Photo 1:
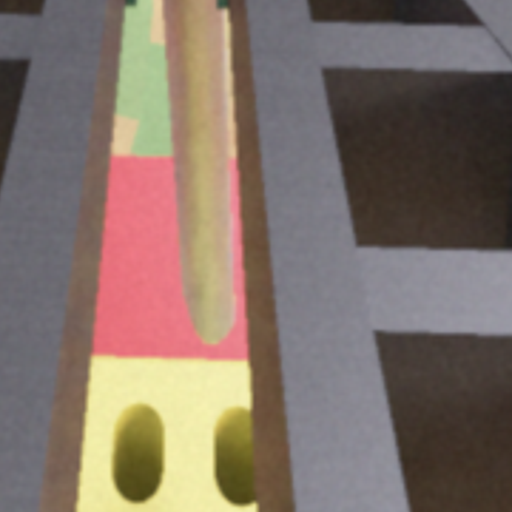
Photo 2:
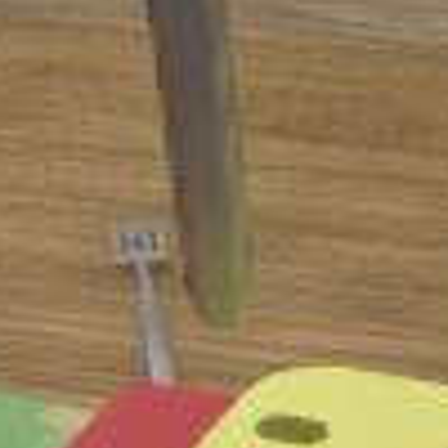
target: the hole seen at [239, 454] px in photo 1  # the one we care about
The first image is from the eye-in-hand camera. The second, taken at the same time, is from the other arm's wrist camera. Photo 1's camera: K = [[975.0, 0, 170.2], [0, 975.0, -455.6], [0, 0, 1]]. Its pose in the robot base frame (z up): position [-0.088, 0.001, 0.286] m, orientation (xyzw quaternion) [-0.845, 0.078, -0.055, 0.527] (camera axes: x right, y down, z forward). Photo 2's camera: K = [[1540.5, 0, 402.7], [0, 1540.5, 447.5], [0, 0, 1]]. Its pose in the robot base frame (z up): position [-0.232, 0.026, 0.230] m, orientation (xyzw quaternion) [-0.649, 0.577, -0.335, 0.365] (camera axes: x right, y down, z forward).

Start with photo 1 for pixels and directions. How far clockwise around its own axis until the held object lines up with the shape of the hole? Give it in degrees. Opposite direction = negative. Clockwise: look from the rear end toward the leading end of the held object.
19
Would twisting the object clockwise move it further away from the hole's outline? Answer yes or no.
No
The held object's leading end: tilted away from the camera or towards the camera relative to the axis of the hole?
towards
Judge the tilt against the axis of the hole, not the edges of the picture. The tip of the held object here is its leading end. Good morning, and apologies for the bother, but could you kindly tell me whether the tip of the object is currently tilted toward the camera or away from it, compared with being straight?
Toward
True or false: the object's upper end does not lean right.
true
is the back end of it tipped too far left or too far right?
left
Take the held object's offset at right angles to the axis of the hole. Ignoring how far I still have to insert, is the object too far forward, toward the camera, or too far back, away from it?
It's too far back.
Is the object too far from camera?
Yes
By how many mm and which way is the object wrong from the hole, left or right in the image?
4.8 mm left
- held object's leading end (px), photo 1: x=208, y=321
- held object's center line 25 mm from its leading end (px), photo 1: x=201, y=186
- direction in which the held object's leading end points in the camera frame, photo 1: [0.05, 0.92, 0.40]
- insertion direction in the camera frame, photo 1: [-0.01, 0.90, 0.44]
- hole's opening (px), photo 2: x=291, y=429
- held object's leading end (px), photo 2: x=225, y=319
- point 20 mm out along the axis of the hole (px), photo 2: x=287, y=283
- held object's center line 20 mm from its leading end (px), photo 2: x=205, y=161
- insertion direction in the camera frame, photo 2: [-0.01, 0.86, 0.51]
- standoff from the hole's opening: 1.60 cm
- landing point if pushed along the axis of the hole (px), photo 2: x=231, y=436
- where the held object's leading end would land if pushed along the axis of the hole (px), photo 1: x=205, y=389
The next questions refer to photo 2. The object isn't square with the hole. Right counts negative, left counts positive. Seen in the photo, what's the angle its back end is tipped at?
4°
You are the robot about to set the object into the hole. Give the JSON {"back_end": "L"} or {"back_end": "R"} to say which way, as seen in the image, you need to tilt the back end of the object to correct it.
{"back_end": "R"}
